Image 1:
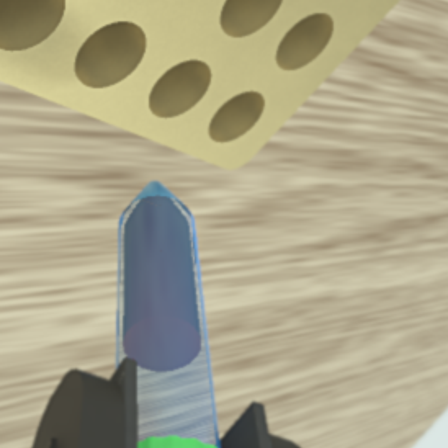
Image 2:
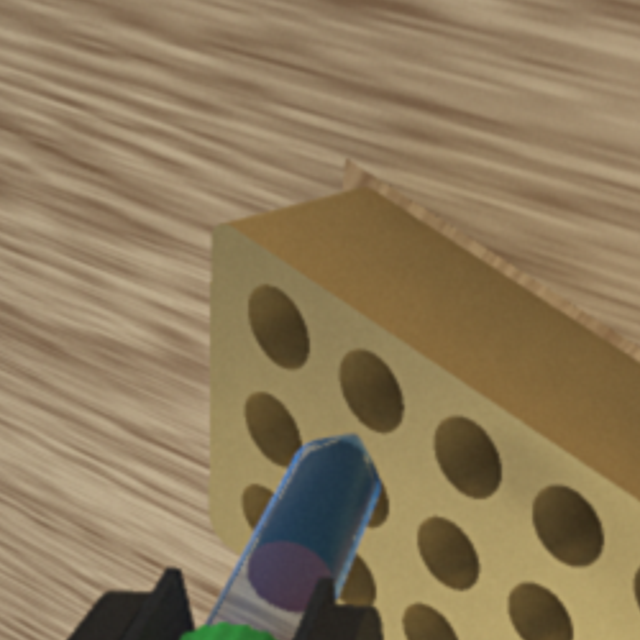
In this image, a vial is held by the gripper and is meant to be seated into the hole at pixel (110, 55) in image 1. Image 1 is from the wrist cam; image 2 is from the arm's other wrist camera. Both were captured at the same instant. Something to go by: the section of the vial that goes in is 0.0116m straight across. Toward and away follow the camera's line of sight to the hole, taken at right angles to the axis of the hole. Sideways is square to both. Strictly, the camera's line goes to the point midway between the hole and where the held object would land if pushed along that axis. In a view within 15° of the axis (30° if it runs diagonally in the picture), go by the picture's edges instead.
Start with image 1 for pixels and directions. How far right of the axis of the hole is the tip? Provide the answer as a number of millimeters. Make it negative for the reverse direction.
-7

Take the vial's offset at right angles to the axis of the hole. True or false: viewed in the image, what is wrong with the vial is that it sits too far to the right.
False

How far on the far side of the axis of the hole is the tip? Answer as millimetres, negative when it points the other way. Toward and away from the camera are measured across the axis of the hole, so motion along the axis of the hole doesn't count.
+7

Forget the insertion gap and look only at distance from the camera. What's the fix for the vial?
Move it toward the camera.

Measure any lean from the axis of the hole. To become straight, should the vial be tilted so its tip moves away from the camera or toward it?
It should be tilted so its tip moves toward the camera.
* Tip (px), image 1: [154, 187]
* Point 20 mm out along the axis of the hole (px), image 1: [169, 131]
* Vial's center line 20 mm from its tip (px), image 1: [158, 268]
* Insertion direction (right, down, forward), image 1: [-0.45, -0.68, 0.57]
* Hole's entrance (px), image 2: [467, 458]
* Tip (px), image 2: [353, 442]
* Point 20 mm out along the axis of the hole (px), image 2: [379, 505]
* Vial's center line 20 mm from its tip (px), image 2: [319, 514]
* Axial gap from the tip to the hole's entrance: 22 mm
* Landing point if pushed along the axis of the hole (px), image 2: [455, 394]
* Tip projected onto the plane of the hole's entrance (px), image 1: [94, 103]

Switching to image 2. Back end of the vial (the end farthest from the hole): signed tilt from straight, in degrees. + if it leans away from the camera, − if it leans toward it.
-26°

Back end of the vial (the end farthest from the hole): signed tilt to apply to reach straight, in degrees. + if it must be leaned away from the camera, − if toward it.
26°
